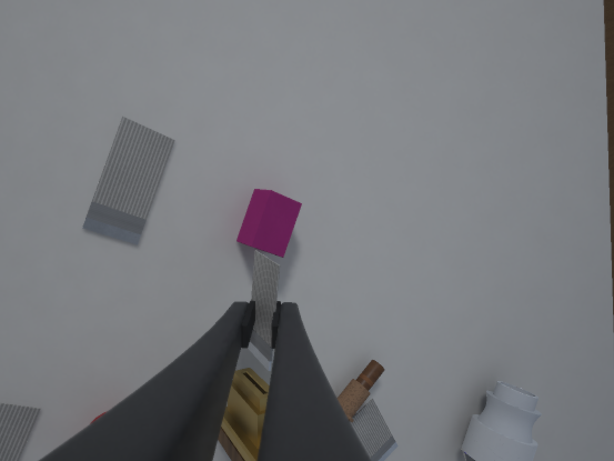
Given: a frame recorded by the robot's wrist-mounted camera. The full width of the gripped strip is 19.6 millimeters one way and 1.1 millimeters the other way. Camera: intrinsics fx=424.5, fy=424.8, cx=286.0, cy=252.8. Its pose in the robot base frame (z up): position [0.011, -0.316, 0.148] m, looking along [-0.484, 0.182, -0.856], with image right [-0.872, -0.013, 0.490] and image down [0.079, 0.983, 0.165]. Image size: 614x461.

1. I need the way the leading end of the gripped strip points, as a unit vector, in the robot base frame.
[0.03, 0.99, -0.11]
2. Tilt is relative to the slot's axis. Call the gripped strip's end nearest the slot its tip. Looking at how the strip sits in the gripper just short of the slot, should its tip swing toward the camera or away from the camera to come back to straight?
Its tip should swing 5° toward the camera.
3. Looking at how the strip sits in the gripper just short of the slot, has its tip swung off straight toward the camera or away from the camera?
Its tip has swung 5° away from the camera.
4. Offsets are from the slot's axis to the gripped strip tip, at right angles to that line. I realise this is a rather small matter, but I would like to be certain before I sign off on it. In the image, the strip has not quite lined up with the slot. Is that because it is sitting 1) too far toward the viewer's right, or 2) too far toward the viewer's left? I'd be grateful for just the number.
1
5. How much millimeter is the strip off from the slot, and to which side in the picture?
1.6 mm to the right
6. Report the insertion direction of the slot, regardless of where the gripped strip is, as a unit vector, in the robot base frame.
[0.00, 1.00, 0.00]
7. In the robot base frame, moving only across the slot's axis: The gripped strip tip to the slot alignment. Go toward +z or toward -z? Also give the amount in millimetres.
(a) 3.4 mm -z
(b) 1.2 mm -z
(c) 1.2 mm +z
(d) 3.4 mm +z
a
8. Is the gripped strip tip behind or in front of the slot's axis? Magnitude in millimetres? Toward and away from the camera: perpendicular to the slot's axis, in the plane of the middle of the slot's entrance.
in front, 3.1 mm
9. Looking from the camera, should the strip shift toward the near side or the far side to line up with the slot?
Far side
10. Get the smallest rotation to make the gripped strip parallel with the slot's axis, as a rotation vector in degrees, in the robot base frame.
[6, 0, 2]
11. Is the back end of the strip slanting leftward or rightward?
It slants rightward.
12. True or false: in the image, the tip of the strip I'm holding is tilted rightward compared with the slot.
False
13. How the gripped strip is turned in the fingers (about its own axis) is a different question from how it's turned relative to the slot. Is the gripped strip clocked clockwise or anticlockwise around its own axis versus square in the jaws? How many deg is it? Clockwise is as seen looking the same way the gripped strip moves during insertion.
anticlockwise, 31°
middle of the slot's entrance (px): (254, 382)
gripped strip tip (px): (258, 358)
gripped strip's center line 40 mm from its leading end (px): (266, 262)
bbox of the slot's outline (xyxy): [242, 371, 267, 393]
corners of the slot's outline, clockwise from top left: (242, 372), (246, 371), (267, 392), (263, 393)
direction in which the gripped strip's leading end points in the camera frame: [-0.09, 0.96, 0.26]
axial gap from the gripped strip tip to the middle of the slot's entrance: 11.6 mm
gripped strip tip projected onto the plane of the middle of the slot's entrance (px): (258, 385)
